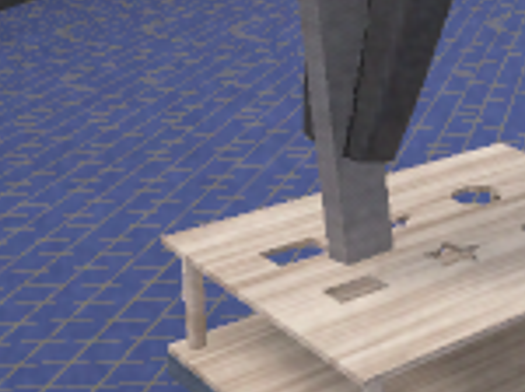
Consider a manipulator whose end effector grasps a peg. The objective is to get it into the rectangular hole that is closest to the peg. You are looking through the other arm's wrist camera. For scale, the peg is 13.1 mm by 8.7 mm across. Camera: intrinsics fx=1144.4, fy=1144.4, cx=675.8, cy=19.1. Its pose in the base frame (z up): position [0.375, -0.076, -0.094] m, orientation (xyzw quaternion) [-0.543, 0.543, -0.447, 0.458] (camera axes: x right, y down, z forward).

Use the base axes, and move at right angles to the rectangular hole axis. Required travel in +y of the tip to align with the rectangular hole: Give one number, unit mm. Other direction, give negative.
1
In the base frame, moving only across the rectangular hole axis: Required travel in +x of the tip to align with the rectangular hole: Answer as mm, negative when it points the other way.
-3
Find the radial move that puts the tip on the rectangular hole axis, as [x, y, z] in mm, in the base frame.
[-3.3, 0.6, -0.1]
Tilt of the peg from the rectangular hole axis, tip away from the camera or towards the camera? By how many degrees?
4° towards
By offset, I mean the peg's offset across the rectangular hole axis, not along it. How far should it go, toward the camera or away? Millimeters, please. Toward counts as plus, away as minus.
+3 mm
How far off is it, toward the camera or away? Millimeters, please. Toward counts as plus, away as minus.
-3 mm
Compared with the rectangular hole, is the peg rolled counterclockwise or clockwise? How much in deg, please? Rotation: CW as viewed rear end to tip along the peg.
Hard to tell from this view: somewhere between 5° clockwise and 25° counterclockwise. I'd look again from closer, or from another side.
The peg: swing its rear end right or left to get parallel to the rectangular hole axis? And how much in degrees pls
5° right
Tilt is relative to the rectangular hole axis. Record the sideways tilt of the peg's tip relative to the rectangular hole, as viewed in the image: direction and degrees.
Right, 5°
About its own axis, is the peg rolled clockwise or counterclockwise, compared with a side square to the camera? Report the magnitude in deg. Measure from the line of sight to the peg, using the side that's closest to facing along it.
Unclear from this view: probably between 3° counterclockwise and 33° counterclockwise. I'd look again from closer, or from another side.
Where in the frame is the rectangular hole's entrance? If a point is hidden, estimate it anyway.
[356, 288]
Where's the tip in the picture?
[361, 253]
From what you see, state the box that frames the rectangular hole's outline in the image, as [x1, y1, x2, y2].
[321, 273, 390, 303]
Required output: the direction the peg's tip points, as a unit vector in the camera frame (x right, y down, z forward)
[0.06, 0.98, 0.18]
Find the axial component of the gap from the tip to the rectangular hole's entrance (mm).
8
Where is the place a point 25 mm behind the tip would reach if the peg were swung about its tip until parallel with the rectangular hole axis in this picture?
[359, 158]
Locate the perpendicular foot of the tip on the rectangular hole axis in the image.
[355, 259]
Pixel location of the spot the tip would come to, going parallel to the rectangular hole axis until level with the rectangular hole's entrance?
[362, 282]
